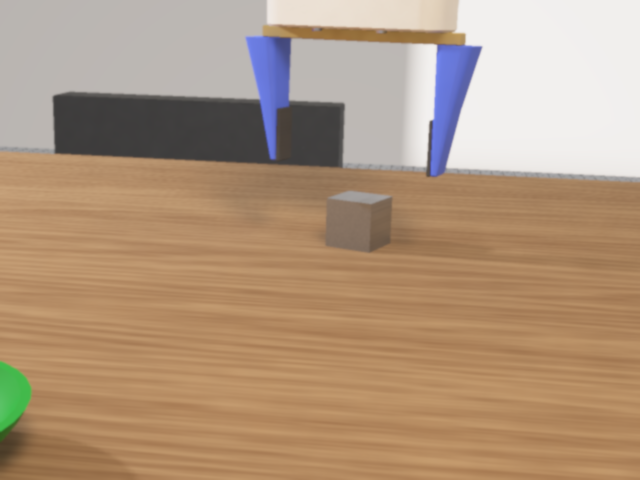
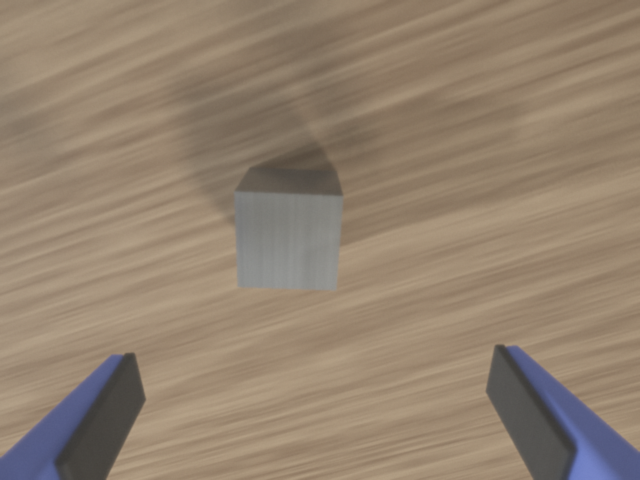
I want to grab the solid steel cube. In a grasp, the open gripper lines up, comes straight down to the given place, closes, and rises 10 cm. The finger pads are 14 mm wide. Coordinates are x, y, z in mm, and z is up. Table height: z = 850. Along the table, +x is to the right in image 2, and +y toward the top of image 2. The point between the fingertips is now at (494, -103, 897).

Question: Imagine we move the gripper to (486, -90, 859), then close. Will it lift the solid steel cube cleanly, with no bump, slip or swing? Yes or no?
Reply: Yes
